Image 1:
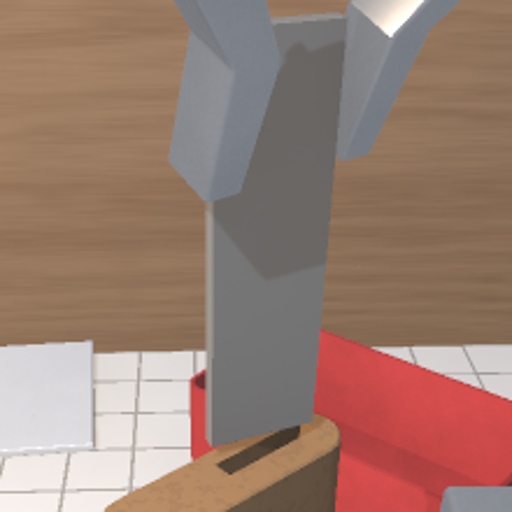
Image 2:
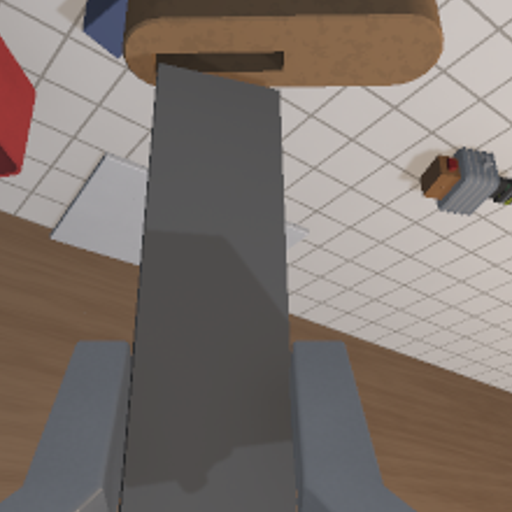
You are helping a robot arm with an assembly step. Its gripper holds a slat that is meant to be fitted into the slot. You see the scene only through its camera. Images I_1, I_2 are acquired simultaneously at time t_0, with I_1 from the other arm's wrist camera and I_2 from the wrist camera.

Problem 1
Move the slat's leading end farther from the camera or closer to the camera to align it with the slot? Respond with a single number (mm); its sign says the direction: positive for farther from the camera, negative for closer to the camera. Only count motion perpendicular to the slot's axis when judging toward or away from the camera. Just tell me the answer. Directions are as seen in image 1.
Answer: -1.8
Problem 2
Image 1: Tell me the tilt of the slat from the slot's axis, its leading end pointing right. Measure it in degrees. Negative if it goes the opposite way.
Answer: -1
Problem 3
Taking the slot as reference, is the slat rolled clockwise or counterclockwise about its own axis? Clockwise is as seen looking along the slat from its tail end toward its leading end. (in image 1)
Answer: Clockwise
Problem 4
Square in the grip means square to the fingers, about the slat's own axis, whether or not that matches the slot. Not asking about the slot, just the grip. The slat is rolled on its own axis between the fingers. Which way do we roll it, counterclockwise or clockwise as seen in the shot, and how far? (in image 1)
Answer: Counterclockwise, 16°
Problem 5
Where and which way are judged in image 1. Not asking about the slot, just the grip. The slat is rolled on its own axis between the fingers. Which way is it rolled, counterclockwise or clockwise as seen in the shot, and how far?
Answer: Clockwise, 16°
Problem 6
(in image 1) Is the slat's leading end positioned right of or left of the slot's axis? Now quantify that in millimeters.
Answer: Left, 1.8 mm
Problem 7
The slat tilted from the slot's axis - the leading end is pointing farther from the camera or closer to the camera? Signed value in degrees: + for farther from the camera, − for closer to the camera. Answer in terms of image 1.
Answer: 1
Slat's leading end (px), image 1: (259, 430)
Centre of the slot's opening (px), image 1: (266, 446)
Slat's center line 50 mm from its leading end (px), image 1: (267, 247)
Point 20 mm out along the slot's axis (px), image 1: (268, 379)
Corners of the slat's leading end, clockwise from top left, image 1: (205, 439), (305, 414), (312, 422), (211, 448)
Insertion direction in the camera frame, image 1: [0.00, 0.81, 0.59]
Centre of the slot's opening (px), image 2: (218, 62)
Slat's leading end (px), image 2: (218, 82)
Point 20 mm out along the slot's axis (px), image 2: (216, 130)
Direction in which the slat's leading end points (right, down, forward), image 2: [-0.01, -0.88, 0.47]
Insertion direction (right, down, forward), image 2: [-0.01, -0.89, 0.45]
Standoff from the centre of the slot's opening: 3.5 mm
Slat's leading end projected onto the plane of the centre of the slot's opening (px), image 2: (219, 71)
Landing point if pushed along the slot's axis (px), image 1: (259, 442)
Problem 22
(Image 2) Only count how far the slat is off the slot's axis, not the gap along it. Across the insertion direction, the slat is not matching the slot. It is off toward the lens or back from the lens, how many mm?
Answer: Back from the lens, 2.5 mm.
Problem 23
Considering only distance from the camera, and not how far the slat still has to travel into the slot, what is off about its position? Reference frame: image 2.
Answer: It is too far from the camera
